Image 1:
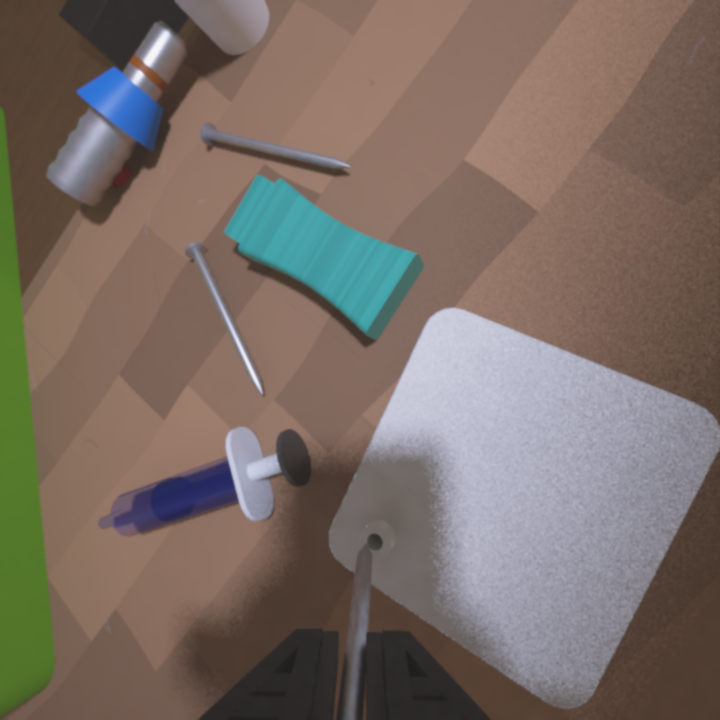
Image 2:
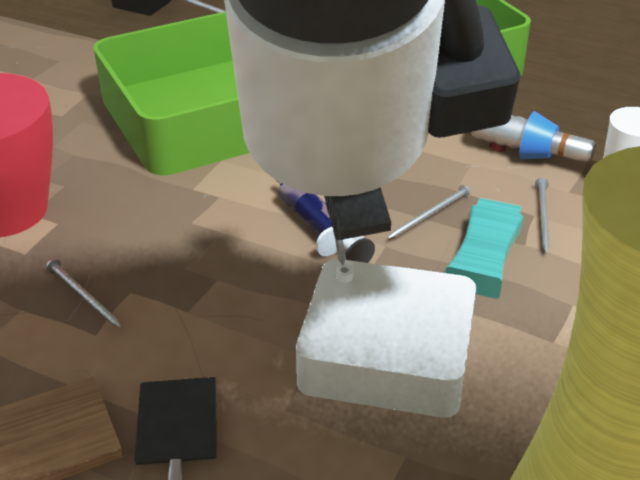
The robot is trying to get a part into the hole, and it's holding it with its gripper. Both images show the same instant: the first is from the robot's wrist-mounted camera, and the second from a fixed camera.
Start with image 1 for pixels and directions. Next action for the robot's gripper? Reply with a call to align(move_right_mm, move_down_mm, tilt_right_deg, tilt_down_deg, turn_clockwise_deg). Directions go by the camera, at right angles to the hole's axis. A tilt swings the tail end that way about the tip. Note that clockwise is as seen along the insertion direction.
align(1.6, -0.3, -14, -9, 0)
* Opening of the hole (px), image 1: [374, 542]
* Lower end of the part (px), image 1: [366, 544]
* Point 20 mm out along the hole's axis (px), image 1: [343, 578]
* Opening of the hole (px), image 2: [344, 269]
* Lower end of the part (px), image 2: [343, 265]
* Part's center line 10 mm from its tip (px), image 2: [340, 252]
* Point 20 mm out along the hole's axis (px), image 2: [345, 232]
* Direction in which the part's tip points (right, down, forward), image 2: [0.11, 0.57, 0.81]
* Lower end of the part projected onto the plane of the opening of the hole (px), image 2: [342, 267]
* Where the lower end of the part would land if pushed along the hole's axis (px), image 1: [367, 542]
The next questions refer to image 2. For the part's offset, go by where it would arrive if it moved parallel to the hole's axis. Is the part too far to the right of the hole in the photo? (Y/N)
N
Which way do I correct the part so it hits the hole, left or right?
right
